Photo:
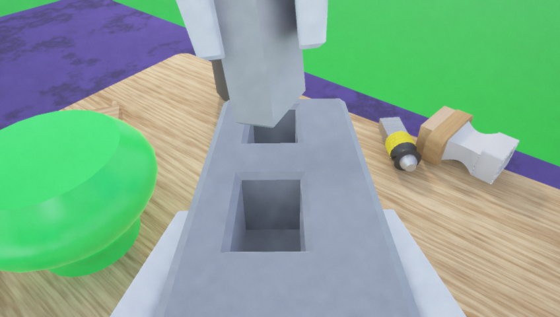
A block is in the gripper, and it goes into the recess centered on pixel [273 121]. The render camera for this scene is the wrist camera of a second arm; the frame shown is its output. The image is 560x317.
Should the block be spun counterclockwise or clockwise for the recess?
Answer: Counterclockwise
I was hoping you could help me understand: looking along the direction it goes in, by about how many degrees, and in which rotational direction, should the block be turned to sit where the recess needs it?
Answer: 23.9° counterclockwise
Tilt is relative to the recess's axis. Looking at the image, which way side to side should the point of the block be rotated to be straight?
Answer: Left
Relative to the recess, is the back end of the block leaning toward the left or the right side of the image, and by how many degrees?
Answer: Toward the left side, 5.9 degrees
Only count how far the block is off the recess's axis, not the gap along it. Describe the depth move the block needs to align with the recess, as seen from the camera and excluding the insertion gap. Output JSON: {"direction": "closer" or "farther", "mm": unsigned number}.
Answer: {"direction": "farther", "mm": 20.7}
